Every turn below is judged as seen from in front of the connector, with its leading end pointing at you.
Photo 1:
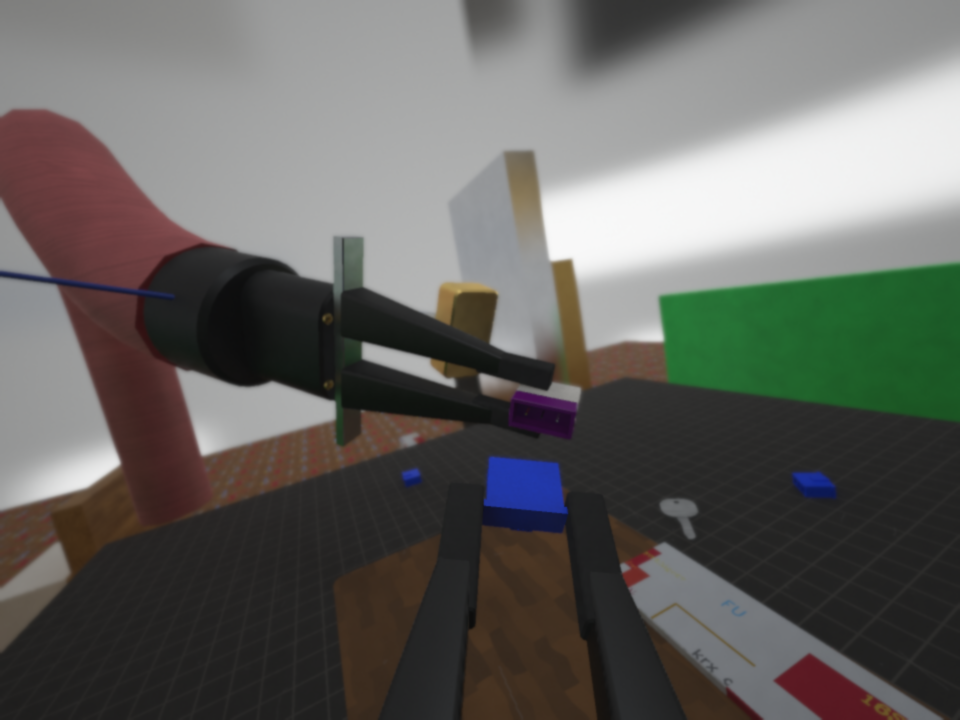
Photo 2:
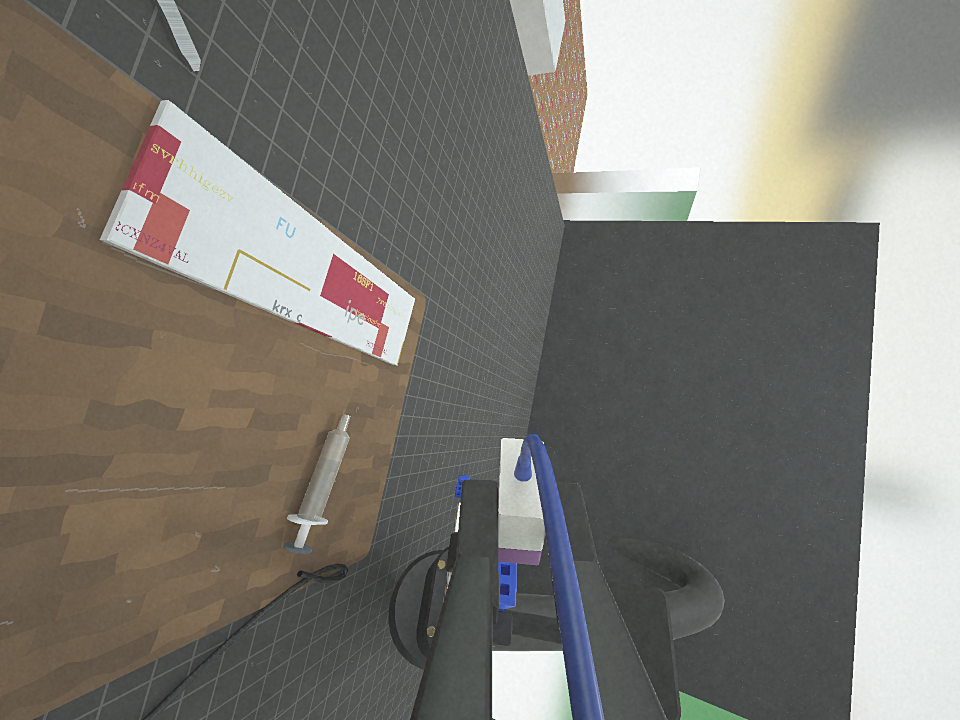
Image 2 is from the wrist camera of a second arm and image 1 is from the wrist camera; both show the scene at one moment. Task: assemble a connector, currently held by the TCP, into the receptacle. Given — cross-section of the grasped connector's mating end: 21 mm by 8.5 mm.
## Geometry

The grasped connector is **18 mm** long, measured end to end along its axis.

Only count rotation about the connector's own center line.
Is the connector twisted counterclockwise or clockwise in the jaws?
Counterclockwise

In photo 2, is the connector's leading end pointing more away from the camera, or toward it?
Toward
